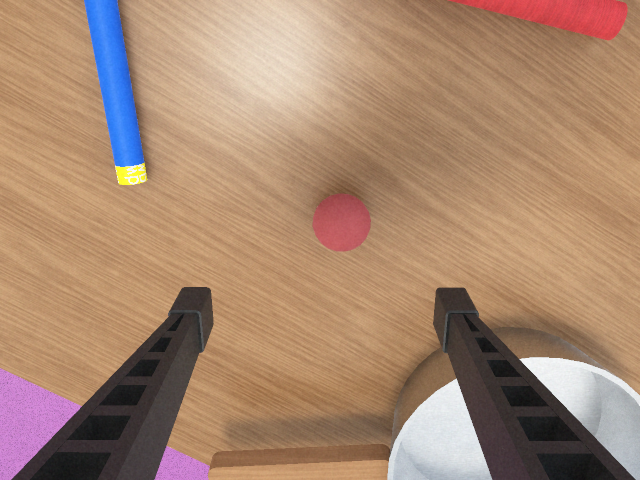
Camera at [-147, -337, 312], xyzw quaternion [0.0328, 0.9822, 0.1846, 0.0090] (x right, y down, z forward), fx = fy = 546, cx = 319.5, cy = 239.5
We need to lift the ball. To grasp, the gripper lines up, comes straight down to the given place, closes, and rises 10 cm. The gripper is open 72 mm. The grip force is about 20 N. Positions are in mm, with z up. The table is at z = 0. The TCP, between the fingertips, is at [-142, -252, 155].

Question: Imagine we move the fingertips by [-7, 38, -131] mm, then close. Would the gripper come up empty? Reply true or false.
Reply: true

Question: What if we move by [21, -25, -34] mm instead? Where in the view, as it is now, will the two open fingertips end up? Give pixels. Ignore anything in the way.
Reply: [164, 206] and [360, 206]

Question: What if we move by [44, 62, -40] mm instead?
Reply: [150, 393] and [315, 393]

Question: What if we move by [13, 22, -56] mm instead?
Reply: [213, 292] and [378, 292]

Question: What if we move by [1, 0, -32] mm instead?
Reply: [225, 267] and [415, 267]

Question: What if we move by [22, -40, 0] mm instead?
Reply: [121, 193] and [361, 193]

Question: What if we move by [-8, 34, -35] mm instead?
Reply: [259, 338] and [436, 338]

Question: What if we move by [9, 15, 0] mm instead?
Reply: [192, 347] and [407, 348]

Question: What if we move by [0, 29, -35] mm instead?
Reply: [238, 328] and [417, 328]
